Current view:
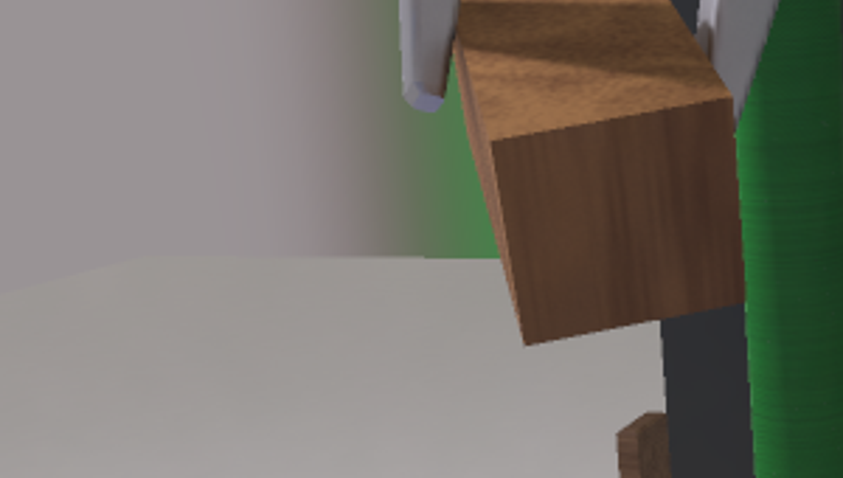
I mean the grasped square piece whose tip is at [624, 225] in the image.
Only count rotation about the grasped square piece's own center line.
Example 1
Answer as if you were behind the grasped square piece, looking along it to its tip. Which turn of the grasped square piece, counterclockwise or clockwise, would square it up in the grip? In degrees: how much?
Counterclockwise, 25.3°
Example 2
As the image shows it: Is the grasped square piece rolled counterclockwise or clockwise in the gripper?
Counterclockwise
